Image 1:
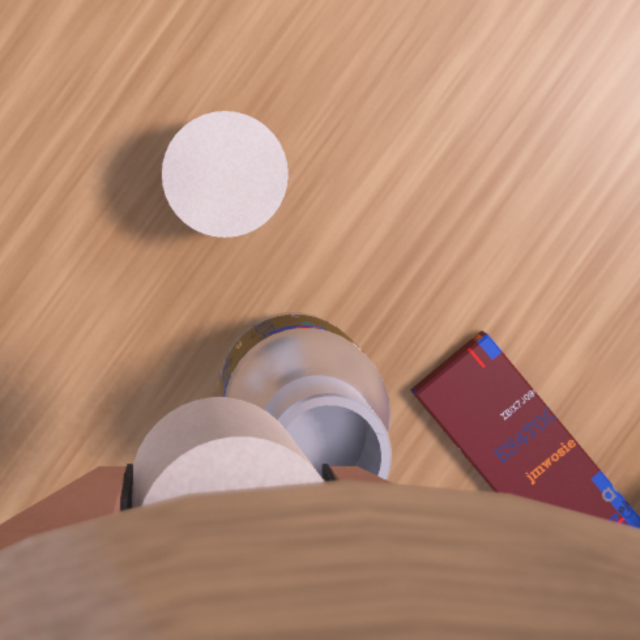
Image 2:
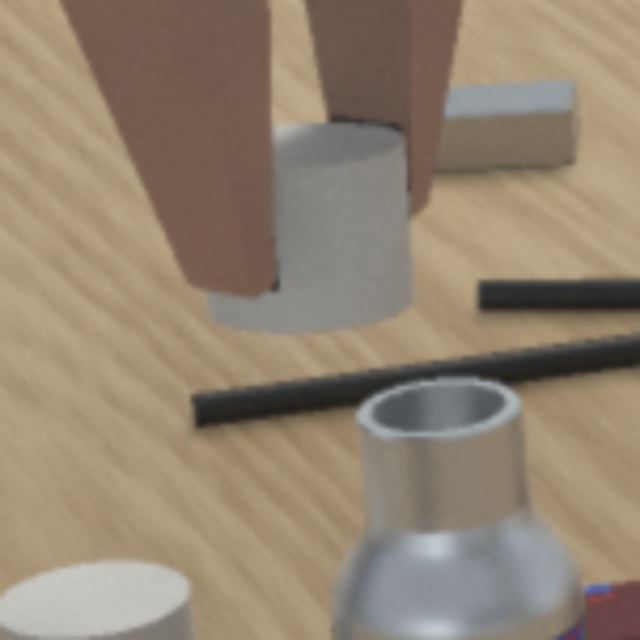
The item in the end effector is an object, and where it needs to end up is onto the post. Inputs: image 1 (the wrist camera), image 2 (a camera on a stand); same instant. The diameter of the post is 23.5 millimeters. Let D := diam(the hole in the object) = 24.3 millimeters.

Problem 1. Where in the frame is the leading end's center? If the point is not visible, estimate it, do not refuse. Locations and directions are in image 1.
(217, 484)
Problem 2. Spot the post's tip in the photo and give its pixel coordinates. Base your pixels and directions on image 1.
(329, 456)
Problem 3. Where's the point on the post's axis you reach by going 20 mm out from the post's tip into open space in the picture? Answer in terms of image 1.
(350, 497)
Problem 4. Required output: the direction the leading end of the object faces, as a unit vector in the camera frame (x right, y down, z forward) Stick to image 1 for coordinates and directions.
[-0.09, 0.03, 1.00]
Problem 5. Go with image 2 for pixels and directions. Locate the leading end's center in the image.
(311, 307)
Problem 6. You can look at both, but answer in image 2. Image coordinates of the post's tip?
(438, 407)
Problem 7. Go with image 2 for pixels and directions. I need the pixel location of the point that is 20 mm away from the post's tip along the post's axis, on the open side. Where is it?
(425, 275)
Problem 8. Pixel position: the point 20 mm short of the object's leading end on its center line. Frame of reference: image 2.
(301, 165)
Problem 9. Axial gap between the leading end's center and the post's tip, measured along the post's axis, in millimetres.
22.2 mm
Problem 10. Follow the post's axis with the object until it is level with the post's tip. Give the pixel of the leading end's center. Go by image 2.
(328, 458)
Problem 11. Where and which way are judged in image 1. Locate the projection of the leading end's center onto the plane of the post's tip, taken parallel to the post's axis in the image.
(212, 441)
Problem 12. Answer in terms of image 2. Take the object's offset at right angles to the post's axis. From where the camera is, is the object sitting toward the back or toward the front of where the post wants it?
front
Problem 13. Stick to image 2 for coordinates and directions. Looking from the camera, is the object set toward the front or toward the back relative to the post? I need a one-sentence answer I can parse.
It is set toward the front.
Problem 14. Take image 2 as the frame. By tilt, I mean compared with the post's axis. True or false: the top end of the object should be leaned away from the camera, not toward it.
False
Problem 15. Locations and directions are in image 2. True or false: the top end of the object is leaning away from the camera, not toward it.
True
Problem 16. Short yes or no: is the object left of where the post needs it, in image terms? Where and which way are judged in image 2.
Yes
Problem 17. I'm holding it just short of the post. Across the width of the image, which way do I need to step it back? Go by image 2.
To the right.
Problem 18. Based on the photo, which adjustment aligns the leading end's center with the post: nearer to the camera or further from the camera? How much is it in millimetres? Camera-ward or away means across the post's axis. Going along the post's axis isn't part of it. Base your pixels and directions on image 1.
Further, 9.4 mm
